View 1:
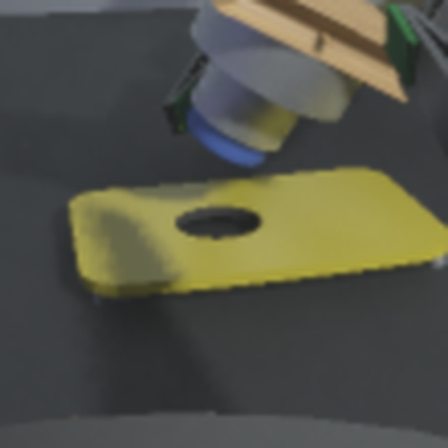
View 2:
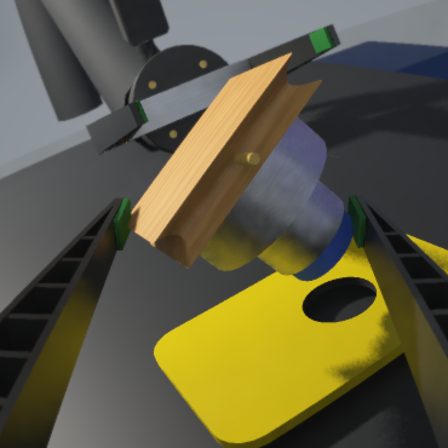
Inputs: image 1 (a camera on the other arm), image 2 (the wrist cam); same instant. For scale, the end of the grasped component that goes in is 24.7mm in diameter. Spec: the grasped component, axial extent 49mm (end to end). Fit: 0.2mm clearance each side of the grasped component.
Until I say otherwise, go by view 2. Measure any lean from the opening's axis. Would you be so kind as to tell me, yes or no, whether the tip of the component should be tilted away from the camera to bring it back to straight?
No
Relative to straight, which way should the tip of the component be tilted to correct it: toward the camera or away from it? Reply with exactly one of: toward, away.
toward
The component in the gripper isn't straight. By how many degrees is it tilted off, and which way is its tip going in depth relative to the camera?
4°, tip away from the camera
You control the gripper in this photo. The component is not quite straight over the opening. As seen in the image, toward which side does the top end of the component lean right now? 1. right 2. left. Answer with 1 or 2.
2
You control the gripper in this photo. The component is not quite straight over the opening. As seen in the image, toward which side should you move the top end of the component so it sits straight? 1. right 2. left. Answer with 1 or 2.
1
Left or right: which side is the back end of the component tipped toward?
Left
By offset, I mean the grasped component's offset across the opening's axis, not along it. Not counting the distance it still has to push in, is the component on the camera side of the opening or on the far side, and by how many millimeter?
On the camera side, 5.2 mm.
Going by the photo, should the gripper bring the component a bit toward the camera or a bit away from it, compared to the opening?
A bit away from the camera, 5.2 mm.
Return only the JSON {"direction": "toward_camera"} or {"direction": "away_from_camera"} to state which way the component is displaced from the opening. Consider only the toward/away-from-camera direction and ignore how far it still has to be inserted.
{"direction": "toward_camera"}
